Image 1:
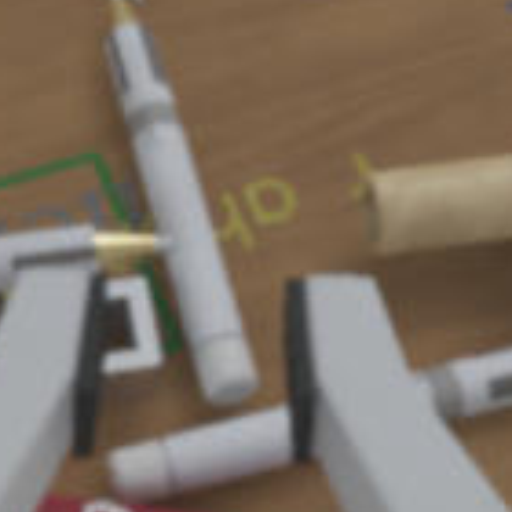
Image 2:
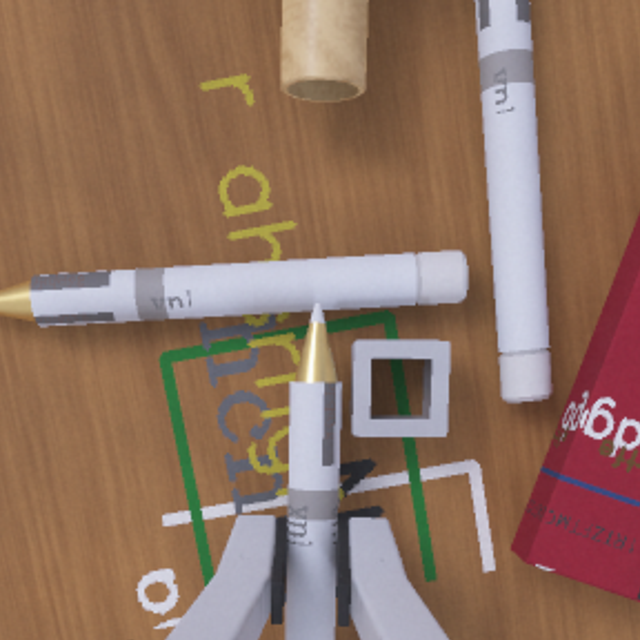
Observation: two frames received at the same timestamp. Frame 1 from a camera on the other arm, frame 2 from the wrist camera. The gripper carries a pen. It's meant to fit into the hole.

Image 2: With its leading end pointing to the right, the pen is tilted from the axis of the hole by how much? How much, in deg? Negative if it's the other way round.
0
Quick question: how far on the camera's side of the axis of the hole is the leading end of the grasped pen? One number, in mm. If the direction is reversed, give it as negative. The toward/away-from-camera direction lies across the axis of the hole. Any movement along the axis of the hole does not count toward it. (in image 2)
-0.5
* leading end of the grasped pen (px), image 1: (174, 241)
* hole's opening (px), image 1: (371, 214)
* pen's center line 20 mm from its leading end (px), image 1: (71, 254)
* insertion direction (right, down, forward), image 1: [0.99, -0.13, 0.10]
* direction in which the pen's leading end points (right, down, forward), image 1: [0.99, -0.13, 0.10]
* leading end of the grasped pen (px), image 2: (317, 303)
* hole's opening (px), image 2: (323, 90)
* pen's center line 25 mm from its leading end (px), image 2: (314, 430)
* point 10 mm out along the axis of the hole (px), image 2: (321, 146)
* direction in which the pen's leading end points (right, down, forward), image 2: [0.02, -0.98, -0.17]
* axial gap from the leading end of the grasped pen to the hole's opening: 39.1 mm
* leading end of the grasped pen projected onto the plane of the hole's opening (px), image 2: (323, 91)
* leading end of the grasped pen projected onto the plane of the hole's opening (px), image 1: (370, 216)
